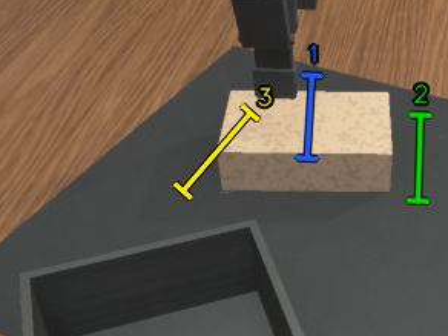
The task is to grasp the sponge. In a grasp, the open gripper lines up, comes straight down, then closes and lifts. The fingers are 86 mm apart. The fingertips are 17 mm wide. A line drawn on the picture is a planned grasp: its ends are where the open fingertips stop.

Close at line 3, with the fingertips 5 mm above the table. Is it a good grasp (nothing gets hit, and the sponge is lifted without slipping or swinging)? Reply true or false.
false
